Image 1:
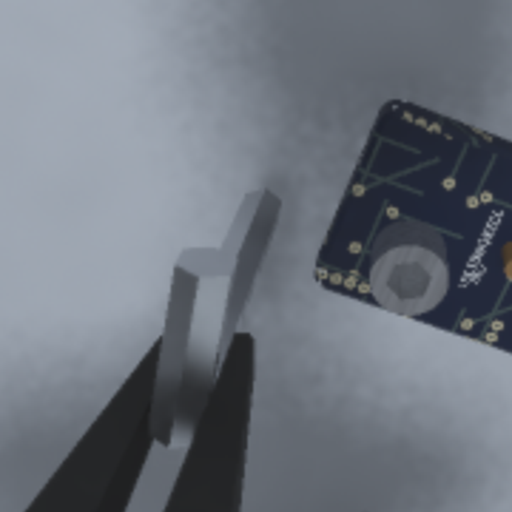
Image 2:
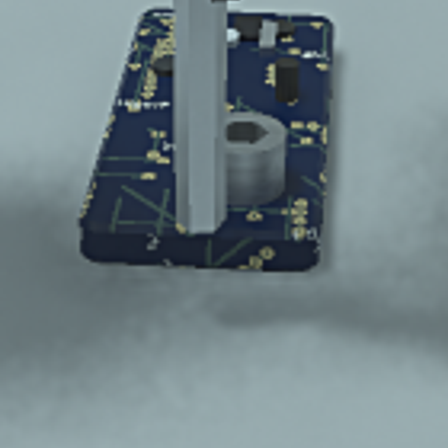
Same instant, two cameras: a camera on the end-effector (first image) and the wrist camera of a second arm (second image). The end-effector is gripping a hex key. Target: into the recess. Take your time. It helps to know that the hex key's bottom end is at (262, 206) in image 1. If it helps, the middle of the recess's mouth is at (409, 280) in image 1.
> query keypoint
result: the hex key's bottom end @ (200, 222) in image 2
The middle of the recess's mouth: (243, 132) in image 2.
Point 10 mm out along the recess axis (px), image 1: (409, 314)
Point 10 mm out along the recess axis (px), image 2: (244, 71)
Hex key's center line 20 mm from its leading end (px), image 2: (200, 92)
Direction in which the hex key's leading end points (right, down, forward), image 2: [-0.03, 0.86, 0.50]
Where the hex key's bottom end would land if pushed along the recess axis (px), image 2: (200, 223)
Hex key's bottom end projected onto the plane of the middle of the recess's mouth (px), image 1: (262, 205)
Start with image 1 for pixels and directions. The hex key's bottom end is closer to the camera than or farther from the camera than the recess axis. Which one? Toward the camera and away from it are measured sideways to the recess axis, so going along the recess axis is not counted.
Closer
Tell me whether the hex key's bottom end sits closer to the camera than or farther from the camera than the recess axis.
Closer
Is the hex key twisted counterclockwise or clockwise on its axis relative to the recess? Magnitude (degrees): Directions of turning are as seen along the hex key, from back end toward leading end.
10° counterclockwise
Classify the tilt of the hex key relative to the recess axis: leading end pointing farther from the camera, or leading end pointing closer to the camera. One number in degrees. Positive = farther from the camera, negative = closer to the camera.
1
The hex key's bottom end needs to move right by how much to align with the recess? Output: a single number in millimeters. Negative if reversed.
24
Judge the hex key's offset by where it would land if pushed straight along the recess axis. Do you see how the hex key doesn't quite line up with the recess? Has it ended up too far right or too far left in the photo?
It's ended up too far left.
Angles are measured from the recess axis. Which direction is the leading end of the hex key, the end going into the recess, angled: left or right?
right
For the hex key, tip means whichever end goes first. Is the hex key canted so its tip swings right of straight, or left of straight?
Right
